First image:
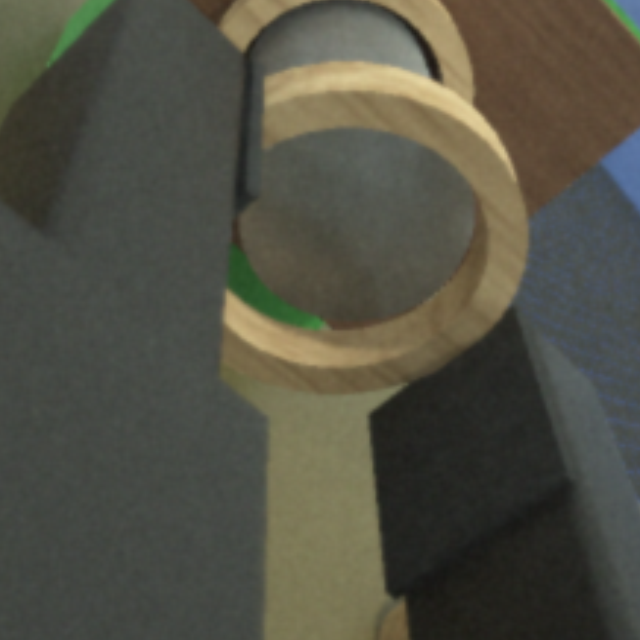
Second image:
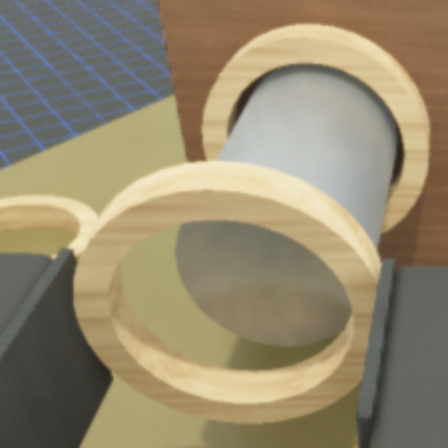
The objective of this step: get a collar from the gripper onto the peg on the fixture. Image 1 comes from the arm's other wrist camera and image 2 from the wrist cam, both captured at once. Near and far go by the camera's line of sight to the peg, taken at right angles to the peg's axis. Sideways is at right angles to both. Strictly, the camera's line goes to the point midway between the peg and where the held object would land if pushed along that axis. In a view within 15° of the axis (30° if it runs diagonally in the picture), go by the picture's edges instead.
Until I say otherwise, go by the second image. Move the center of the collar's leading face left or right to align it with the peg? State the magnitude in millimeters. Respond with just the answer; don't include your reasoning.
Right, 3 mm

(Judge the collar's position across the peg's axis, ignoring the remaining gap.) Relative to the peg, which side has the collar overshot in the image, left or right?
Left

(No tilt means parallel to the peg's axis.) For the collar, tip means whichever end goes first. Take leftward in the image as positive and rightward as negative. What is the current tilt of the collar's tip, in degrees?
6°

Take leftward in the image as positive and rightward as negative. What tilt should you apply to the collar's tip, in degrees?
-6°

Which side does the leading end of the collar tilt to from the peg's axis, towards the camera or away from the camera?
Towards

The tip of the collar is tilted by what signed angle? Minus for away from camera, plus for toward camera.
+2°
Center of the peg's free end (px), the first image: (357,221)
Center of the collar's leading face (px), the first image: (339,221)
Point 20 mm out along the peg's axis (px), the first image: (373,323)
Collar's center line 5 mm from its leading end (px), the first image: (342,250)
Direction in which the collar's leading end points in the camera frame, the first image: [-0.02, -0.56, 0.83]
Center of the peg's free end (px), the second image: (273,269)
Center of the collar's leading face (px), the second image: (240,288)
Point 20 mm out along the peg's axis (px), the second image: (237,370)
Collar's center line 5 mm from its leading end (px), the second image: (234,314)
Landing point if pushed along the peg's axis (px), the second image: (248,268)
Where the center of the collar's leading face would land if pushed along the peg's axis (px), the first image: (336,201)
